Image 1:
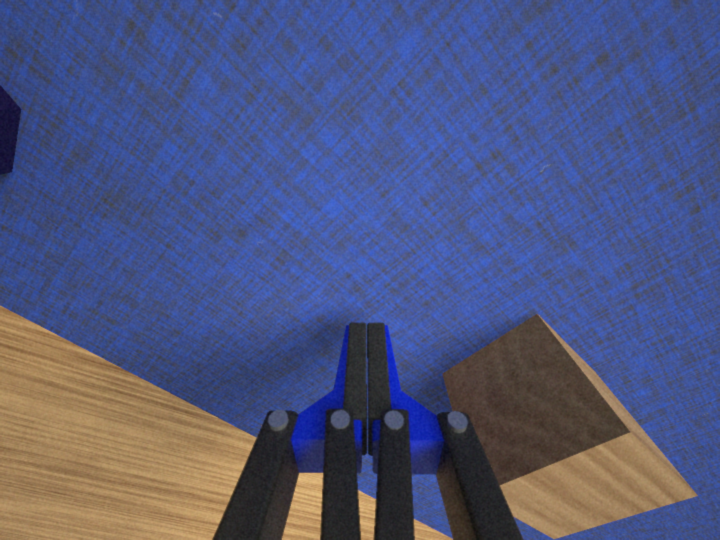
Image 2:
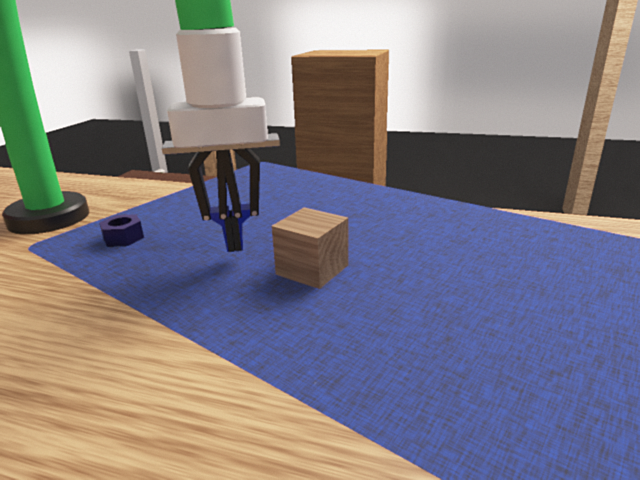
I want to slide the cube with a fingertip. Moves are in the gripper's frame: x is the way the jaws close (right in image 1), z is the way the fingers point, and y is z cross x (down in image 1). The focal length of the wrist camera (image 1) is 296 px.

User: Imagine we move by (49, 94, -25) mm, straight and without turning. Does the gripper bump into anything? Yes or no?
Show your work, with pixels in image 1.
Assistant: Path of the gripper's tip: (366, 341) to (475, 535)
Height above the table: 15 mm to 40 mm
After 31 mm, a finger hits the cube at (475, 495).
Answer: Yes

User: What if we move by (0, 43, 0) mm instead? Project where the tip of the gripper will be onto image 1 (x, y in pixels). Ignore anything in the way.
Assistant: (367, 414)

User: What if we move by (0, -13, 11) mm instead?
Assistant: (366, 294)
